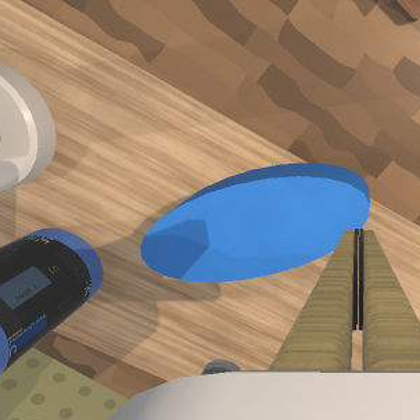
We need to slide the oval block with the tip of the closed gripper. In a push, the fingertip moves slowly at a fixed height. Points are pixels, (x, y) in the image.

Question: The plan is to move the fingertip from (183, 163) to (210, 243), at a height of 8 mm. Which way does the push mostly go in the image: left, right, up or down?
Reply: down

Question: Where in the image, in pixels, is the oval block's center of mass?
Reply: (260, 220)

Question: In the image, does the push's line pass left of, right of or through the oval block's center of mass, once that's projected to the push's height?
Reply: Left of it

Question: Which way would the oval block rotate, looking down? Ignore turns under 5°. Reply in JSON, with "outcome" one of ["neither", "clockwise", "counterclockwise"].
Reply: {"outcome": "counterclockwise"}
